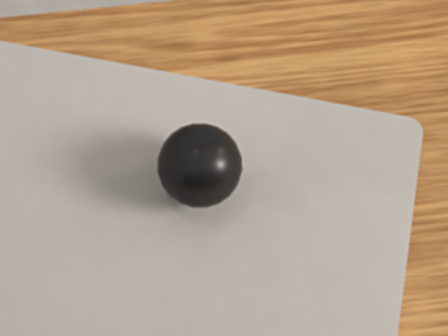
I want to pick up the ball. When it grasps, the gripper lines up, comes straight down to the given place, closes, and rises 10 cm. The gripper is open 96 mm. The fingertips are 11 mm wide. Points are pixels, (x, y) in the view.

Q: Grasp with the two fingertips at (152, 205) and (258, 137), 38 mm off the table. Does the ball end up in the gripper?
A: Yes.
